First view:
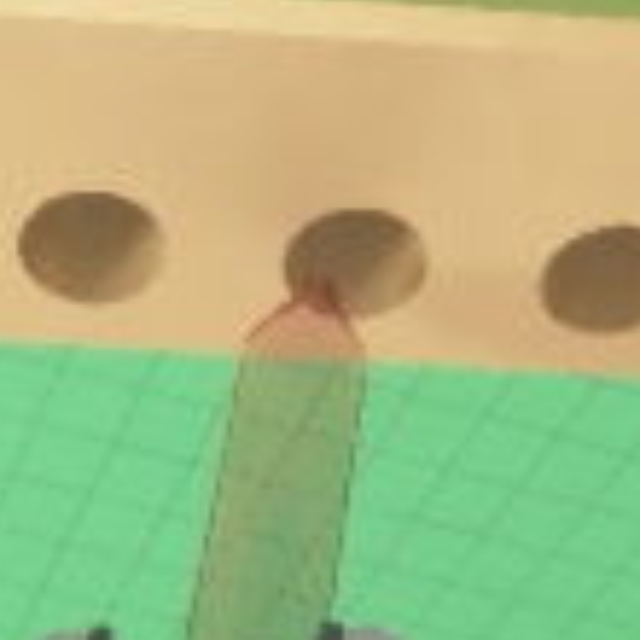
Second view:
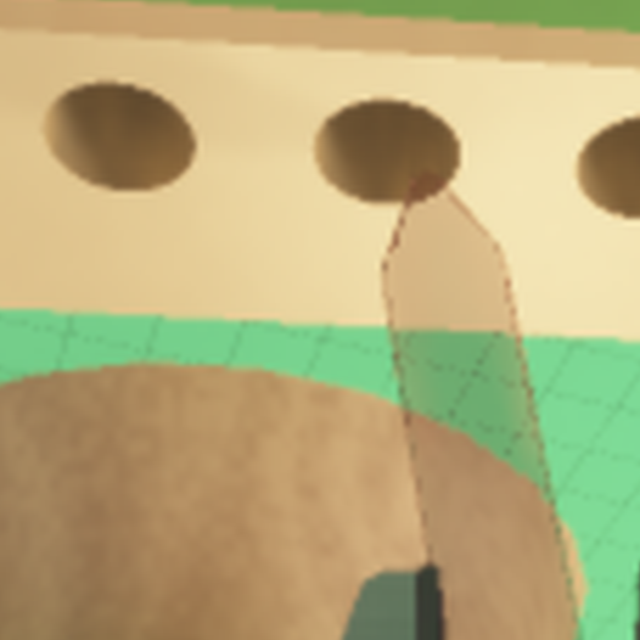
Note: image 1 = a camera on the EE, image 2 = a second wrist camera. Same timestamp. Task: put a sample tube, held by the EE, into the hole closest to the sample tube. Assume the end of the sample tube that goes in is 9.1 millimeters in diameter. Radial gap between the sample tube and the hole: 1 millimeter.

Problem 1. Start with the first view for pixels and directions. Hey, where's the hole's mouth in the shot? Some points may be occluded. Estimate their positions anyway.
(355, 265)

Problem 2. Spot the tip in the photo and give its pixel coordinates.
(317, 288)

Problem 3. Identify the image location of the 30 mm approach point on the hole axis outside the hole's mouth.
(379, 577)

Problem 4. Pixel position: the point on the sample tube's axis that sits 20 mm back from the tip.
(284, 479)

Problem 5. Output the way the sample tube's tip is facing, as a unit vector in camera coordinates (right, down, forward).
[0.14, -0.77, 0.62]

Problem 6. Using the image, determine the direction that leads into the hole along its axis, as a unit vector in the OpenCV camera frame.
[-0.02, -0.81, 0.59]

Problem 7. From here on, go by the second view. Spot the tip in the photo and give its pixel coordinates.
(426, 182)

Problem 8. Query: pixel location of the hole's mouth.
(387, 154)

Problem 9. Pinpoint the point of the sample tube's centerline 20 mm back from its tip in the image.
(468, 404)

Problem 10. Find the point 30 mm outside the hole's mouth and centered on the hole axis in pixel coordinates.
(375, 484)

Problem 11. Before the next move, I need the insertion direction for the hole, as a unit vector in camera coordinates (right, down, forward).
[-0.02, -0.86, 0.52]

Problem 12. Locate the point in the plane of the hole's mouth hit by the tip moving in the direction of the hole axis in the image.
(427, 155)

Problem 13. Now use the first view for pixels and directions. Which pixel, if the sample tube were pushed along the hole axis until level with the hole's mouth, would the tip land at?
(316, 263)

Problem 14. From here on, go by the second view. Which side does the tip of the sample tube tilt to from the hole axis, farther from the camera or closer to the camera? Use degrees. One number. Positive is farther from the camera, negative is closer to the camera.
-2

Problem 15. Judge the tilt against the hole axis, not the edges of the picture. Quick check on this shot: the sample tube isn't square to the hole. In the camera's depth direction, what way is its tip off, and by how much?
Toward the camera, 2°

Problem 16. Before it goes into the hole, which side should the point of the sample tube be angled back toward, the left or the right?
It should be angled back toward the right.

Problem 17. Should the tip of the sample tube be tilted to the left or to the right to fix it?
The tip should be tilted to the right.

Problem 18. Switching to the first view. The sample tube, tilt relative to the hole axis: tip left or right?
Right

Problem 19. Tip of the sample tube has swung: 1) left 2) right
2
